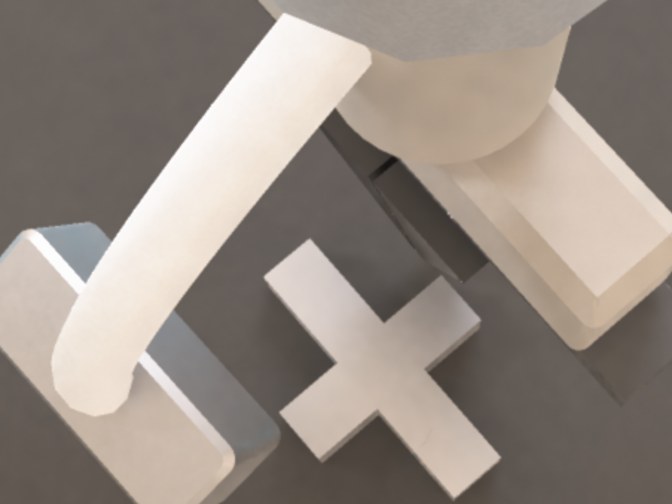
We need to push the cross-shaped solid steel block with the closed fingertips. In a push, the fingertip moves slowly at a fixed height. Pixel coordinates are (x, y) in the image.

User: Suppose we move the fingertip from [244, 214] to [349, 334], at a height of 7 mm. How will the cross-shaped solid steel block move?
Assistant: It slides along with almost no turn.
